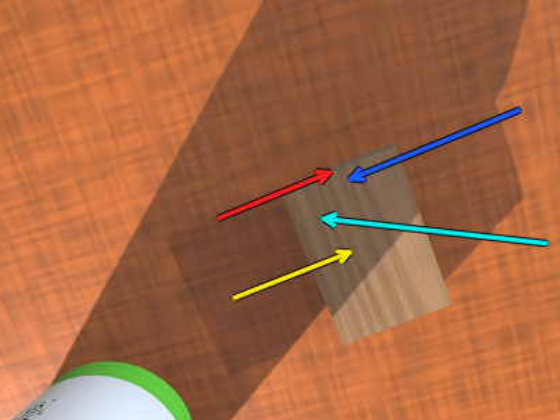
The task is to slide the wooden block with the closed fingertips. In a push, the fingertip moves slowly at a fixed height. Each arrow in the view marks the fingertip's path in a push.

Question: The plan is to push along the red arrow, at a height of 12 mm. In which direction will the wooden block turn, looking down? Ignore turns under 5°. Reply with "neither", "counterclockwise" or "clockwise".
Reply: clockwise
